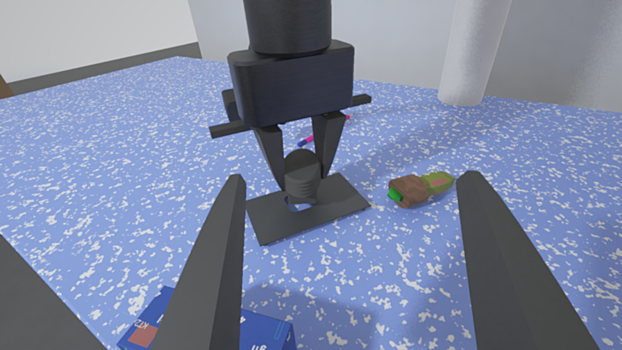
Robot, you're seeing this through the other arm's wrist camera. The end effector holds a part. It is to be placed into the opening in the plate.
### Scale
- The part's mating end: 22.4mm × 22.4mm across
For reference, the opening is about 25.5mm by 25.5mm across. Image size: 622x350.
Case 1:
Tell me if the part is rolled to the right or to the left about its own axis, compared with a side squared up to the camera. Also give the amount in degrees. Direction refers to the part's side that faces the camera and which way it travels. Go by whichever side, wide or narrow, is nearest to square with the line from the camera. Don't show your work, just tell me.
4° left

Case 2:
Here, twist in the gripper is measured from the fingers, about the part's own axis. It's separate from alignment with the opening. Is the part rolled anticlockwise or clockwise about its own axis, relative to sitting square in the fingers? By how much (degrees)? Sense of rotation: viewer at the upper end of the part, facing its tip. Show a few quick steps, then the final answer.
Across its tip, its midline runs from (295, 197) to (312, 196)
Square in the fingers, that would run from (295, 199) to (311, 194)
So it's rolled about 24° clockwise
So: 24° clockwise

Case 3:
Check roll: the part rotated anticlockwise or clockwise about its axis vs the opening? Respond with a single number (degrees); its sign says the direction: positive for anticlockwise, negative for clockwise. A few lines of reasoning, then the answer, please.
Across its tip, its midline runs from (295, 197) to (312, 196)
Matched to the opening, that would run from (295, 199) to (311, 194)
So it's rolled about 24° clockwise
So: -24

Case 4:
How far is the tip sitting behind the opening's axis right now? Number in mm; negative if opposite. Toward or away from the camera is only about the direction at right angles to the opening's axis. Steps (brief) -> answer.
Tip at (303, 197), opening at (299, 201)
Gap along the axis ≈ 2.9 mm
Pushed straight in, it lands at (303, 199)
Its miss has a component of 1.0 px away from the viewer
Scale that way ≈ 0.67 px/mm
Offset = 1.0 / 0.67 = 1.5 mm
So: 1.5
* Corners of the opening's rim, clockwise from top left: (282, 197), (306, 189), (317, 204), (291, 213)
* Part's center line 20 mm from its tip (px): (302, 180)
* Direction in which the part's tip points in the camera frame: [0.04, 0.82, 0.58]
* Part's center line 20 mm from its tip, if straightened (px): (302, 180)
